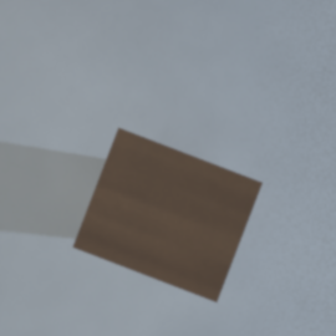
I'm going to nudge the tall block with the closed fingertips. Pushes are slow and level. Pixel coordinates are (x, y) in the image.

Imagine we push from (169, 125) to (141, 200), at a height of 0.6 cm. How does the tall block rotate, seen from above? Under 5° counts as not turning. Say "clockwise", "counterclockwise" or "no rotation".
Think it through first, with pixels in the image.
In the image, it goes mostly down.
The center of mass is at (164, 209).
The push's line passes left of the center of mass.
Pushing down, left of the center of mass, turns it counterclockwise.
Answer: counterclockwise
